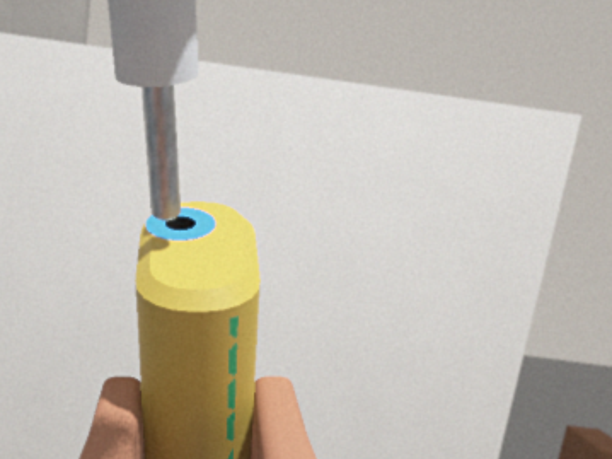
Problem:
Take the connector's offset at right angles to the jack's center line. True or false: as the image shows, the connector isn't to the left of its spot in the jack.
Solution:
False
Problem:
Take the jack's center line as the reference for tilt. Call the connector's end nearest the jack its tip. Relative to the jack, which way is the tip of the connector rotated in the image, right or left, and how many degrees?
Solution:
Right, 2.2 degrees
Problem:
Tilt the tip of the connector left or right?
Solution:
Left
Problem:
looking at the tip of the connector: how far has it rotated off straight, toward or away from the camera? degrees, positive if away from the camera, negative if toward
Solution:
-3.2°
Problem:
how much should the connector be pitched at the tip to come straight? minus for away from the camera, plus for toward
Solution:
-3.2°
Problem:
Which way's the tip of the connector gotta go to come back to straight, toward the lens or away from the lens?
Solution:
Away
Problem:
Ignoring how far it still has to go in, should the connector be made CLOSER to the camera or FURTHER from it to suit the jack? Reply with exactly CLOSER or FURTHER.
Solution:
FURTHER
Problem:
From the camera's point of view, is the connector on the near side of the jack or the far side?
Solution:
The near side.
